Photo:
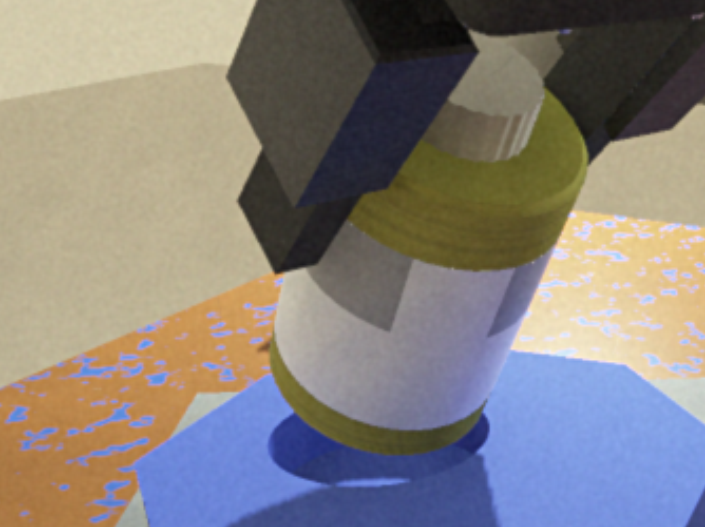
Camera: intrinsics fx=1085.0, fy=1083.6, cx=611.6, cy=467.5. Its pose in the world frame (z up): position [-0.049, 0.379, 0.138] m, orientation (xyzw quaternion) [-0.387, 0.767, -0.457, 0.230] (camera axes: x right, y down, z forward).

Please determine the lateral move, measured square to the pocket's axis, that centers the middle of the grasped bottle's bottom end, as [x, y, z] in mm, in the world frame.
[1.8, 1.3, 0.0]
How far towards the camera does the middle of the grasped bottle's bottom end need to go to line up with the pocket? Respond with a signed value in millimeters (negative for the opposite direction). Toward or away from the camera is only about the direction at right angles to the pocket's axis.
-1
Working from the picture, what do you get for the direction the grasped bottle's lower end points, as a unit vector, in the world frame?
[0.51, 0.07, -0.86]
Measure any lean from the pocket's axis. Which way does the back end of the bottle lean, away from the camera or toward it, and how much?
Toward the camera, 27 degrees.
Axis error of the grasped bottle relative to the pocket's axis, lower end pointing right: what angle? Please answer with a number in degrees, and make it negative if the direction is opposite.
-16
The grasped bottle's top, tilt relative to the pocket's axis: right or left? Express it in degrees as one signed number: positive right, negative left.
+16
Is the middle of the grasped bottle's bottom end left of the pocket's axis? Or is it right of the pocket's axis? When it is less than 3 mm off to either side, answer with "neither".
neither
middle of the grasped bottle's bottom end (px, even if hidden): (380, 372)
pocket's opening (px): (380, 432)
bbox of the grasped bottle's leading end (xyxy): [276, 298, 478, 453]
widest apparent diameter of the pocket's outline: 223 px
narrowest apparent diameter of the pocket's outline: 96 px
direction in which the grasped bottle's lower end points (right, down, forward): [-0.36, 0.58, 0.73]
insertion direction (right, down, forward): [0.00, 0.88, 0.48]
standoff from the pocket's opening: 19 mm
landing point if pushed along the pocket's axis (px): (387, 433)
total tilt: 31 degrees
